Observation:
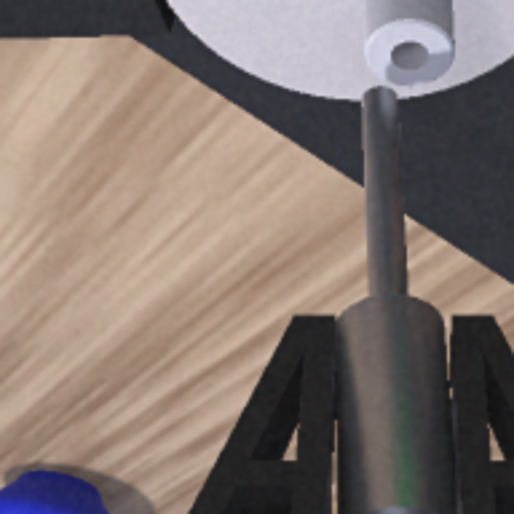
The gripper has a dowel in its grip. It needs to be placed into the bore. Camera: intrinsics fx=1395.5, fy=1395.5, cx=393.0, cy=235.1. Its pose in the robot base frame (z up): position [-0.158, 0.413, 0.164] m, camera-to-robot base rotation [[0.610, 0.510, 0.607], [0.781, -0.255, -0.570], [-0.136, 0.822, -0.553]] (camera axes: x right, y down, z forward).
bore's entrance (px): (409, 55)
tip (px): (380, 99)
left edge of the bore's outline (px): (390, 55)
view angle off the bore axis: 42.5 degrees
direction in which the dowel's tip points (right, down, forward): [-0.04, -0.76, 0.65]
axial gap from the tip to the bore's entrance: 3.9 mm
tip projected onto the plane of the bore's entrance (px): (380, 77)
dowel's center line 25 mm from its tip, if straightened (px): (379, 258)
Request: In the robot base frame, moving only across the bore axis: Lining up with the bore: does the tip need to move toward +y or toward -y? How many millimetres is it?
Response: +y, 5.0 mm
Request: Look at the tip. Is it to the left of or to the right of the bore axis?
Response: left
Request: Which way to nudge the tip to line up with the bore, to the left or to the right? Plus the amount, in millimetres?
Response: right, 3.6 mm
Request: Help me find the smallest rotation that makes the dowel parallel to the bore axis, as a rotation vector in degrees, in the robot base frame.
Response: [2, -1, 0]
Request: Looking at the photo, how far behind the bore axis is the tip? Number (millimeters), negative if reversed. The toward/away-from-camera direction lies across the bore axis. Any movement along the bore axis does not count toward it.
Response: 3.5
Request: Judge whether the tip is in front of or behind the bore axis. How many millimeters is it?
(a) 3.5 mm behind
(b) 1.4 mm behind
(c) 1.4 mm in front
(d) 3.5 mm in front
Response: a
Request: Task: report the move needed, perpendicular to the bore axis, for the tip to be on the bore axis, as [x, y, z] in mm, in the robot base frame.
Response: [-0.6, 5.0, -0.9]
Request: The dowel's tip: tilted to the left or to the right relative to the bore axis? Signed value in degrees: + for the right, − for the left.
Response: -1.9
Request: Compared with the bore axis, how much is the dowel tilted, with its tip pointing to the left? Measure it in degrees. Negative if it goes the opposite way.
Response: 1.9
